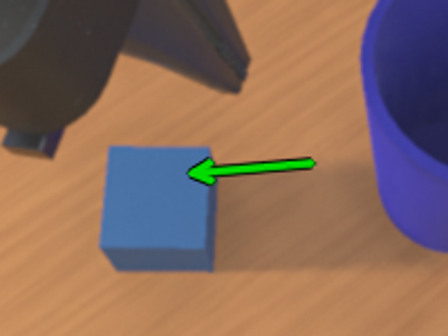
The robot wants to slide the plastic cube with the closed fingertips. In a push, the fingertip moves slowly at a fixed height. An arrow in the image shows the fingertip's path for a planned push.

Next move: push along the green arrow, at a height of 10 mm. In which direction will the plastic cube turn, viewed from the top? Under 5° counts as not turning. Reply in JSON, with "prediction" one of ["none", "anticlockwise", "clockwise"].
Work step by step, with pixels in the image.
The push goes from (310, 163) to (192, 173).
In the image, it goes mostly left.
The center of mass is at (162, 210). Projected to the push's height, it's at (164, 215).
The push's line passes above the center of mass.
Pushing left, above the center of mass, turns it counterclockwise.
Answer: {"prediction": "anticlockwise"}
